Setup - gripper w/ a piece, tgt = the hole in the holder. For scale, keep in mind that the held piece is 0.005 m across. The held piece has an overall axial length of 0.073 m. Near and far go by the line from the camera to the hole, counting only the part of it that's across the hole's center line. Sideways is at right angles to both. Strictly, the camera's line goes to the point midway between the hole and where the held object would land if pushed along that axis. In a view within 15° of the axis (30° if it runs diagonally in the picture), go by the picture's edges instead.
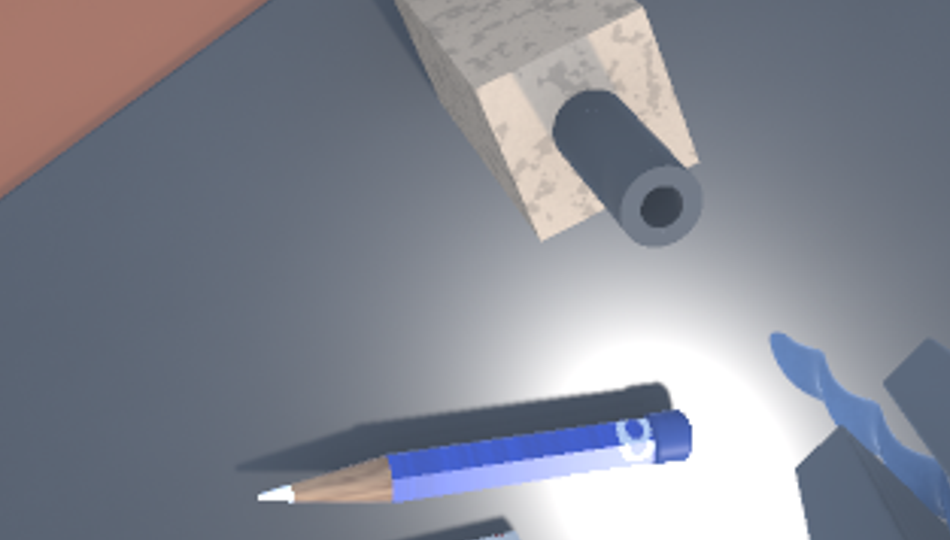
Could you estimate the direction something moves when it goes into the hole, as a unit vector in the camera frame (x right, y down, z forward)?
[-0.35, -0.48, 0.81]
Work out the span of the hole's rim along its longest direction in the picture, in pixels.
46 px
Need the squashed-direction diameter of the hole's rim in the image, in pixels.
38 px
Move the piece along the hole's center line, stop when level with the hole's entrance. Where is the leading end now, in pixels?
(662, 207)
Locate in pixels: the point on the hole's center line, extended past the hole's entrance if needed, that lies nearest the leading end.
(783, 343)
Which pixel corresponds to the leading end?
(783, 344)
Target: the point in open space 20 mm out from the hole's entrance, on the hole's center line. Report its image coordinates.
(720, 272)
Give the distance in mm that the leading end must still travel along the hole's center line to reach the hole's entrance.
39.0 mm
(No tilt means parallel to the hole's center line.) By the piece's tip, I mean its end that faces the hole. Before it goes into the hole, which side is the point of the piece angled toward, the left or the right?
It's angled toward the left.
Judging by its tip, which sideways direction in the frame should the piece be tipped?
Right
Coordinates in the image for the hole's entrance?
(662, 207)
